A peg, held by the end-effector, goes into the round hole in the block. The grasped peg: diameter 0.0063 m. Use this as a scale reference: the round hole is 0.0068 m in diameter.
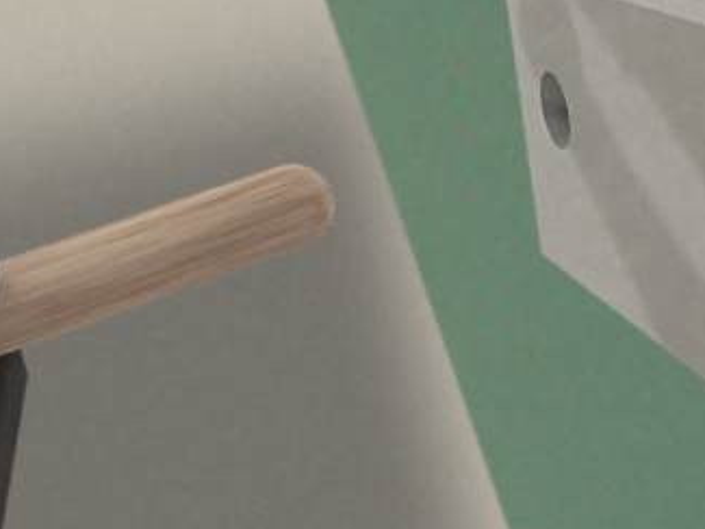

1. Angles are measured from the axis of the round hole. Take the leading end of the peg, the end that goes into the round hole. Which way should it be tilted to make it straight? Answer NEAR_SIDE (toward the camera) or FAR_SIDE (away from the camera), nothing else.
NEAR_SIDE

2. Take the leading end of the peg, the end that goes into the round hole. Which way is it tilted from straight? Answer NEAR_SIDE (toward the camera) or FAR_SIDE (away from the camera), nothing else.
FAR_SIDE

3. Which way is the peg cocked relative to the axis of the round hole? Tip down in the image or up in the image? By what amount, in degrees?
Up, 6°

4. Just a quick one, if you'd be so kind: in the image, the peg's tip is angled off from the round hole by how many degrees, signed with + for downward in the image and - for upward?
-6°

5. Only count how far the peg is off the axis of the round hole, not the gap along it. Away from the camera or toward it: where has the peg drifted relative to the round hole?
Toward it

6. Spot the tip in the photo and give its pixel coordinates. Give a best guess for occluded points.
x=329, y=192

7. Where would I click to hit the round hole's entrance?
x=554, y=110

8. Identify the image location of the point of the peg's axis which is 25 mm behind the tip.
x=14, y=303

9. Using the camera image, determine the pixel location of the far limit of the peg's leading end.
x=324, y=194

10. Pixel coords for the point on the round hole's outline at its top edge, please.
x=546, y=71

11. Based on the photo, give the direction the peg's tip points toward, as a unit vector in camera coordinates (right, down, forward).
[0.90, -0.34, 0.28]

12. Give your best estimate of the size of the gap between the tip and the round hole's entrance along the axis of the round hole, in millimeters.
22.4 mm

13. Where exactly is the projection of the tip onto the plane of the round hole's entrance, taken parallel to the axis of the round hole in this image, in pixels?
x=600, y=129

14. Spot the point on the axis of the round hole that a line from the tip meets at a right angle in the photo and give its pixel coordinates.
x=302, y=168
